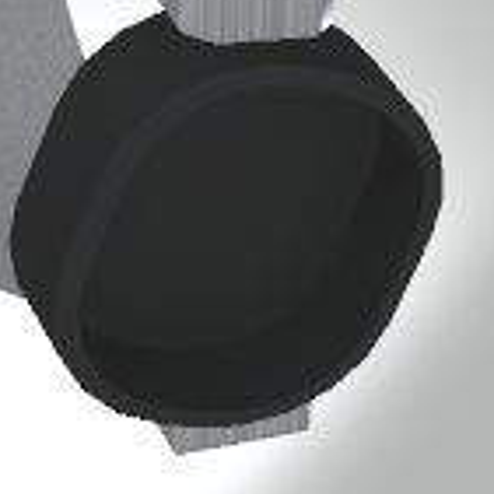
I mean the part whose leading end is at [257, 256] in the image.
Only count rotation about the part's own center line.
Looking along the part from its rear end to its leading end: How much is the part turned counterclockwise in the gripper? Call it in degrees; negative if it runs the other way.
20

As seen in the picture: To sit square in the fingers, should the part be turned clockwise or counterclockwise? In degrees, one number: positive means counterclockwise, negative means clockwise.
20

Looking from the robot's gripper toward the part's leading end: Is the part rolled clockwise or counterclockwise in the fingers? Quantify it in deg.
counterclockwise, 20°
